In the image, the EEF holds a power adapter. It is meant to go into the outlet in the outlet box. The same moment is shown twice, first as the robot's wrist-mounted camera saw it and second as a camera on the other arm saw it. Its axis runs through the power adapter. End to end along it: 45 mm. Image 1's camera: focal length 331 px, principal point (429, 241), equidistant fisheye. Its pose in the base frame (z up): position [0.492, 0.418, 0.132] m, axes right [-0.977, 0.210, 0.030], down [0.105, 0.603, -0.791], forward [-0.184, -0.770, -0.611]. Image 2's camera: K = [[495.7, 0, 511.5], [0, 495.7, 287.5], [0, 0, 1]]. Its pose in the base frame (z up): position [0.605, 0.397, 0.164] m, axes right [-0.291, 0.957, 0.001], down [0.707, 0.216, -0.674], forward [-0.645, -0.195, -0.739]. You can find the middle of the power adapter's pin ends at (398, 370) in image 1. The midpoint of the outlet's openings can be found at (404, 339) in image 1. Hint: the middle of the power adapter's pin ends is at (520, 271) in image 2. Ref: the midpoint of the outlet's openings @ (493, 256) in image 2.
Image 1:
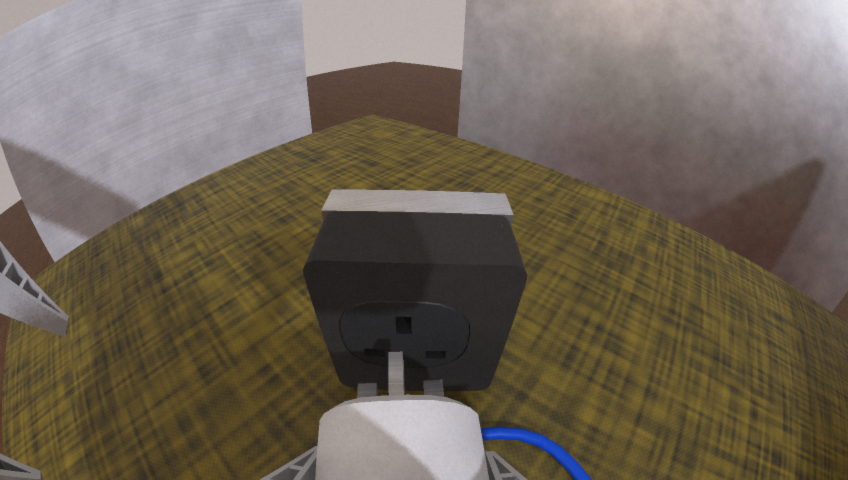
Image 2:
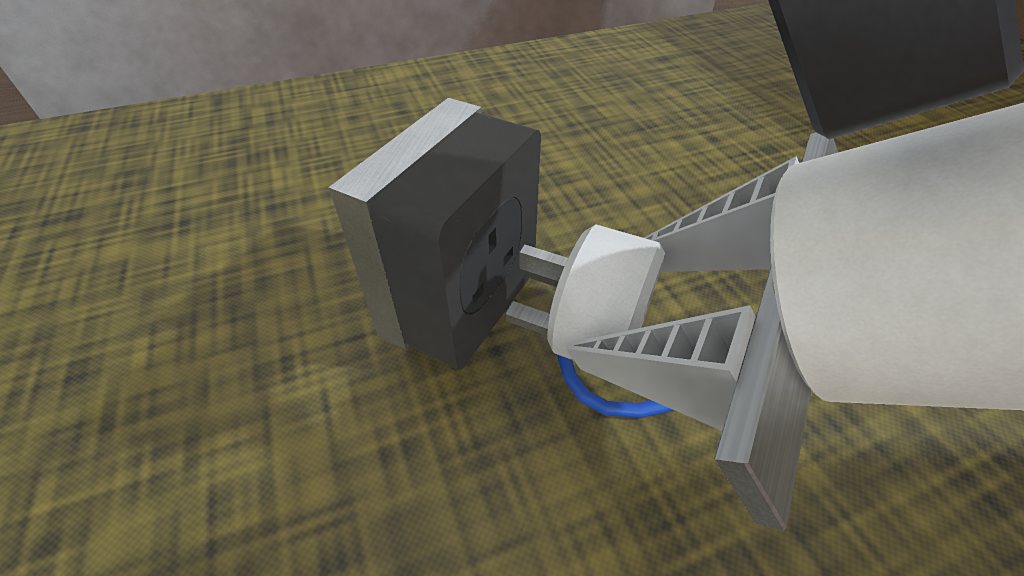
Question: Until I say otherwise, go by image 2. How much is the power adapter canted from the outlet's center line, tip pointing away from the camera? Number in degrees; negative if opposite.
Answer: -3.1

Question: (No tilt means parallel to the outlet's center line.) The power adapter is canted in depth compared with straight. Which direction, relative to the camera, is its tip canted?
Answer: Toward the camera

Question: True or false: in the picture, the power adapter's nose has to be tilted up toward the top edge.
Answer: True

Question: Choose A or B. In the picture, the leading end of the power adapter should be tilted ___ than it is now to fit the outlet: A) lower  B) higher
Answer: B

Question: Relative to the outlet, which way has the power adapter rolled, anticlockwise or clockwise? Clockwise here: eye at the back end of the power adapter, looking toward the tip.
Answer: Anticlockwise
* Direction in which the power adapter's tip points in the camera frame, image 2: [-0.91, -0.31, 0.28]
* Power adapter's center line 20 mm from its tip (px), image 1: (400, 428)
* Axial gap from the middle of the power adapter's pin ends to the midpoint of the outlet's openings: 12.1 mm
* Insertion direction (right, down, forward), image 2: [-0.87, -0.36, 0.33]
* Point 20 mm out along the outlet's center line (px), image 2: (542, 275)
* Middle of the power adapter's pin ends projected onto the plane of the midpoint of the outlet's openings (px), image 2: (491, 259)

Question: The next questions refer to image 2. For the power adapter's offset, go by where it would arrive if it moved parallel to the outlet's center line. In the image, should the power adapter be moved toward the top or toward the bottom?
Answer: Top

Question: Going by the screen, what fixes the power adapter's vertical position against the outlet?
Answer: Bring it higher
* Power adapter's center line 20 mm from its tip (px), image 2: (574, 288)

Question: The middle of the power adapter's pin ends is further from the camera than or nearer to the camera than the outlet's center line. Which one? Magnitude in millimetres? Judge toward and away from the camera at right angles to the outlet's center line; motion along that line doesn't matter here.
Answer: Nearer, 0.6 mm

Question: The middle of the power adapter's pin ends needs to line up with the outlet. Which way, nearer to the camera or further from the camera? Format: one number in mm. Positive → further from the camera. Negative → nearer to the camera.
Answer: 0.6
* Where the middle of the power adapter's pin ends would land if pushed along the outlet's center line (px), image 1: (400, 339)
